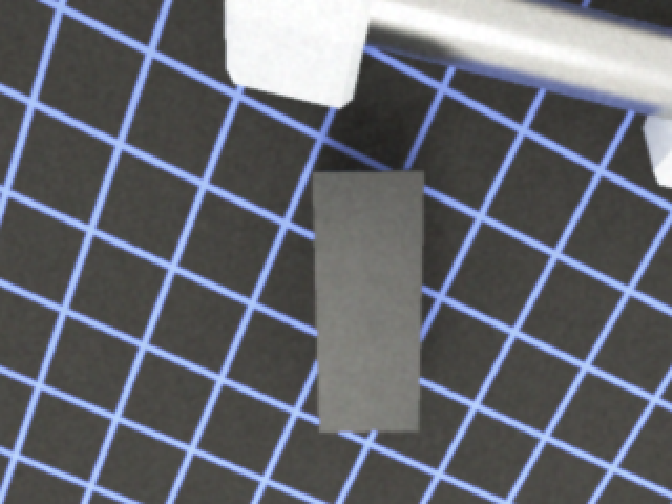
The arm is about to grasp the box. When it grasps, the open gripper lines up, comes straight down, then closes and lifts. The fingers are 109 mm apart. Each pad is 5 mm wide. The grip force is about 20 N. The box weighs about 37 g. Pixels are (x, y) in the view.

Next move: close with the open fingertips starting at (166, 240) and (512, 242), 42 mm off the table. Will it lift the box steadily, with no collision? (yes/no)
yes
